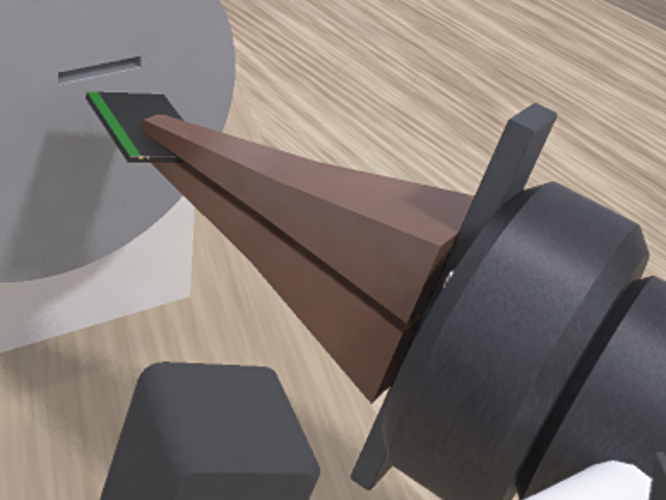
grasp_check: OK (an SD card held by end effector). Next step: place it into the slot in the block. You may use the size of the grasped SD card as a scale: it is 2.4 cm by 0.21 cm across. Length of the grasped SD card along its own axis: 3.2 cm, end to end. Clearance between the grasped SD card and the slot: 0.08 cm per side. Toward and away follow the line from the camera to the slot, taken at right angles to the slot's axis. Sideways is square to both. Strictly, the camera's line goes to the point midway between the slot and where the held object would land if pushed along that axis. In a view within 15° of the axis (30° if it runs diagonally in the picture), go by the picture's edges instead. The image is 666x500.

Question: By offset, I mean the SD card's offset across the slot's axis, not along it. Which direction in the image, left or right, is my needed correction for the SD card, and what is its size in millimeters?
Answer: Left, 0.8 mm
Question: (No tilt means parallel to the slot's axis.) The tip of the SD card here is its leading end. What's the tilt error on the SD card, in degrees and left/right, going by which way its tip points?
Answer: 3° right
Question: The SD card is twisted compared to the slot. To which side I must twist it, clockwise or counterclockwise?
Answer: Counterclockwise
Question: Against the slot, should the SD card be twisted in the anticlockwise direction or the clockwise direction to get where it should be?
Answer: anticlockwise
